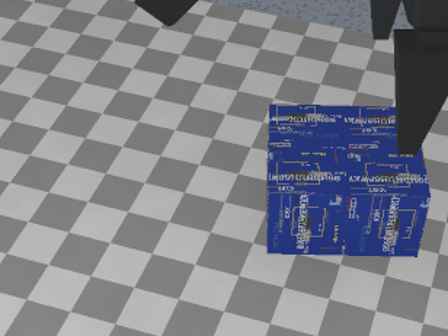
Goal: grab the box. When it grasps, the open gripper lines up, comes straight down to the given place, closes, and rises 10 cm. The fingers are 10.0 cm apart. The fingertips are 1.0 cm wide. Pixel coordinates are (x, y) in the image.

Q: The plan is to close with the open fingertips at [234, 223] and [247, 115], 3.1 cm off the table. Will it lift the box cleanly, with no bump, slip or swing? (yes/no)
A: no
